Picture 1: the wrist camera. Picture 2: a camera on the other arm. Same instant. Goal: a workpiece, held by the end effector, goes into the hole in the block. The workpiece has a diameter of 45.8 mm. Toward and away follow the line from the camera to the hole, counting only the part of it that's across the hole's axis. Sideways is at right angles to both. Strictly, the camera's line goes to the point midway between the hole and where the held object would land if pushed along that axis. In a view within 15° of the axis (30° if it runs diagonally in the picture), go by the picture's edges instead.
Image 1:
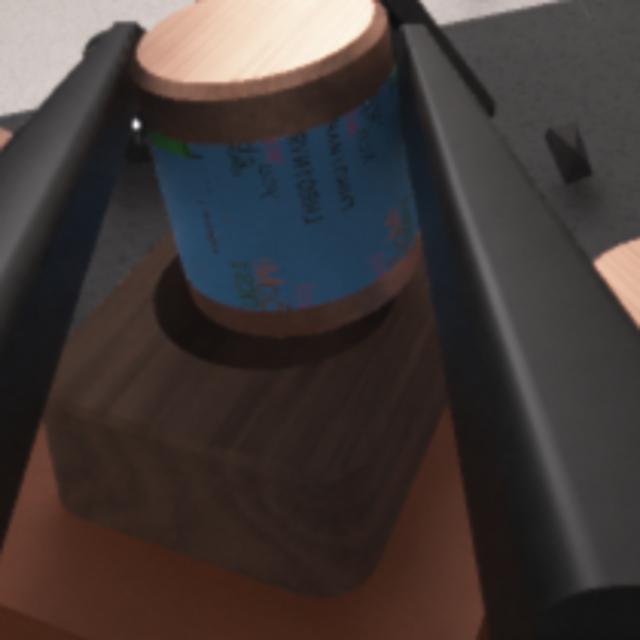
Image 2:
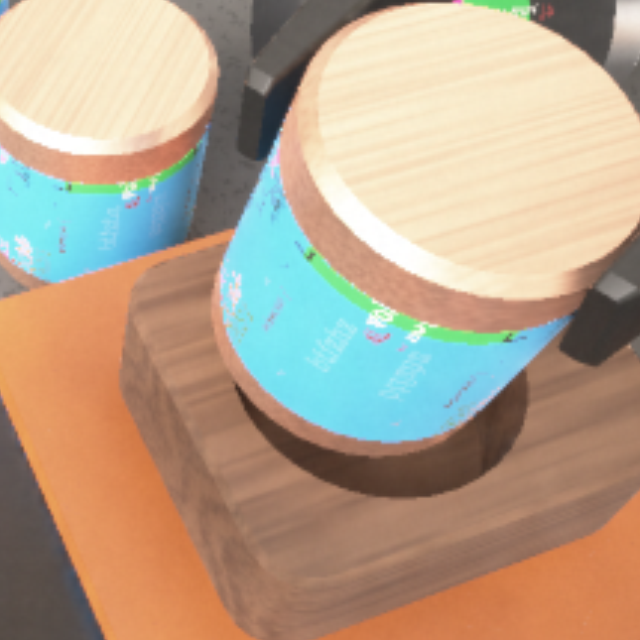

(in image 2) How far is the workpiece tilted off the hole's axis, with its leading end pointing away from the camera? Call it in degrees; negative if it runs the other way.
1.9

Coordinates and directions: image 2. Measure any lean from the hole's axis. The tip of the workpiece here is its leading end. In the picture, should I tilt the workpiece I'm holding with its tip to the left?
No

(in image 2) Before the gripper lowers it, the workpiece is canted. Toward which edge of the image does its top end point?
Right
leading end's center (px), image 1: (307, 263)
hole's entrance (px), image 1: (276, 284)
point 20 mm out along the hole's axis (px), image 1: (268, 197)
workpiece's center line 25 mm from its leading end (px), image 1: (283, 153)
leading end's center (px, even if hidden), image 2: (349, 329)
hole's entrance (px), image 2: (377, 365)
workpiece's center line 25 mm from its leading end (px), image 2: (406, 244)
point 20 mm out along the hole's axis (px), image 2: (411, 293)
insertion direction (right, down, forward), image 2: [0.00, 0.53, 0.85]
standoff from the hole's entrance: 0.4 cm
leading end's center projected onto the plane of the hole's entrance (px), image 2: (343, 343)
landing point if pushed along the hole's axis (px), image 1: (308, 281)

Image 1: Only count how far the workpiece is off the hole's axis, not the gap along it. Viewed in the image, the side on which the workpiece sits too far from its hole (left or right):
Right

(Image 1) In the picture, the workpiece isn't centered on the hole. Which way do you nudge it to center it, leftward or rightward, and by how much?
Leftward, 6 mm
